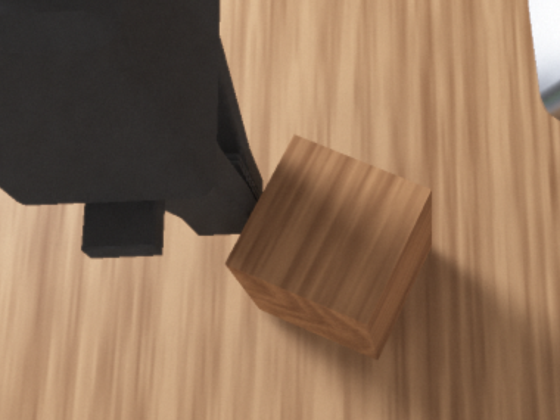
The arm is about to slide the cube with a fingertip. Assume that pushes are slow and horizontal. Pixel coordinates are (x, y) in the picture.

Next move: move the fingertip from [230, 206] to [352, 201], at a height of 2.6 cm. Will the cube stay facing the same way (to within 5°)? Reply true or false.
false
